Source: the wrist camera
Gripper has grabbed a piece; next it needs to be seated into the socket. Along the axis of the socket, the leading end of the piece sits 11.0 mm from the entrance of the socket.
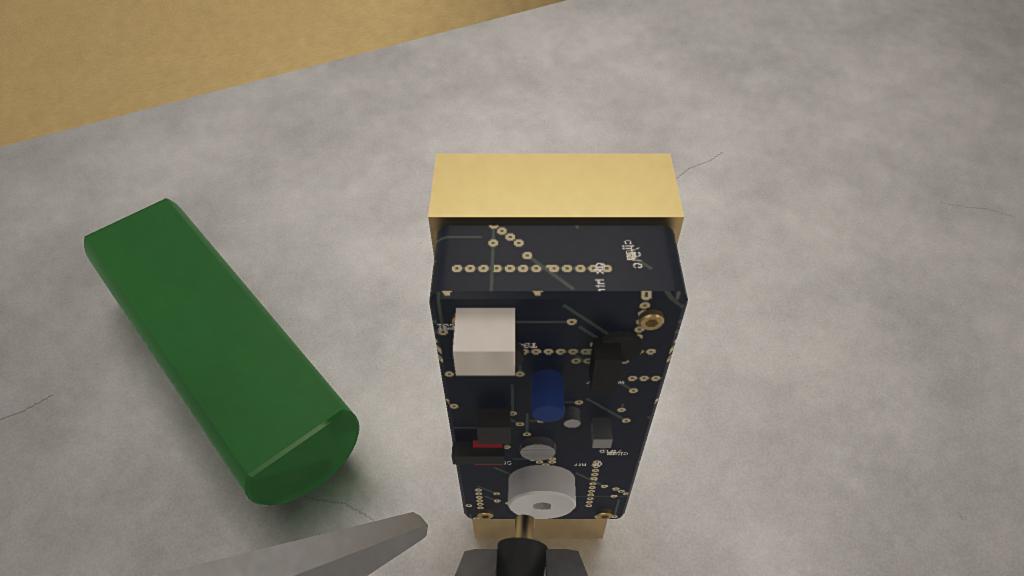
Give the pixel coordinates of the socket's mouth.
(542, 506)
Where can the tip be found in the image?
(525, 518)
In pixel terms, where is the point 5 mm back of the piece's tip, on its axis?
(522, 545)
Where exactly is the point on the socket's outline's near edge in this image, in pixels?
(542, 502)
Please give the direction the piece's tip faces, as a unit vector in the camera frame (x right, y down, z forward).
[0.09, -0.76, 0.64]
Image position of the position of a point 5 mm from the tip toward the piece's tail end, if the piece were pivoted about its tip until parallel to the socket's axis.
(525, 545)
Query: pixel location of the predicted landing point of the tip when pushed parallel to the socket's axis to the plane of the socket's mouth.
(525, 463)
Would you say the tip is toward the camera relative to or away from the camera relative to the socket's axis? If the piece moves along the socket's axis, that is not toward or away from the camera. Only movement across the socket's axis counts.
Toward
